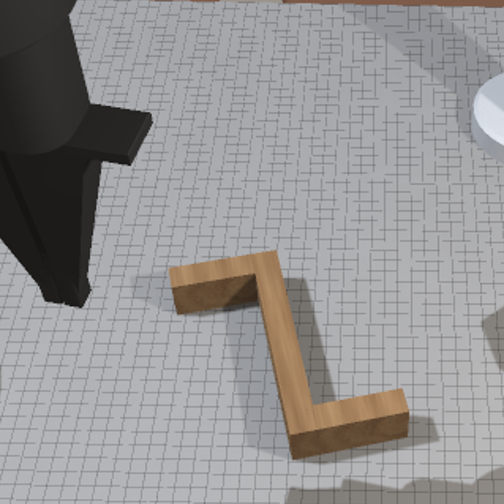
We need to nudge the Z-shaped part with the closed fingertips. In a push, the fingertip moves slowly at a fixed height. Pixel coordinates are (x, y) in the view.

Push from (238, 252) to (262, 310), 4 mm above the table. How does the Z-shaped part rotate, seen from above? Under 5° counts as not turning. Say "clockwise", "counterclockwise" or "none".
none
